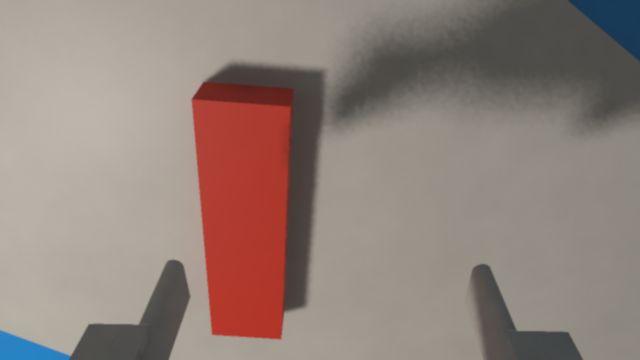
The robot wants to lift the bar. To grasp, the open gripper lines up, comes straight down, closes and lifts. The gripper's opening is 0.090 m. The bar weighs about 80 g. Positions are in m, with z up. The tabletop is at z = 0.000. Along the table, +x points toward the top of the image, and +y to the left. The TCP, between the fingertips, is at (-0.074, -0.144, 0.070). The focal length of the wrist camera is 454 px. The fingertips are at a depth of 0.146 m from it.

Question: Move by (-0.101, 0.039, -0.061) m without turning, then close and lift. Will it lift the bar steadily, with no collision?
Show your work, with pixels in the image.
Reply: Open fingertips: (176, 330) and (337, 333)
Their height above the table: 0.009 m
Way in: clear.
The fingers overlap it by 0.010 m from their tips.
They only catch its edge, so the first finger pushes it aside.
Answer: No.
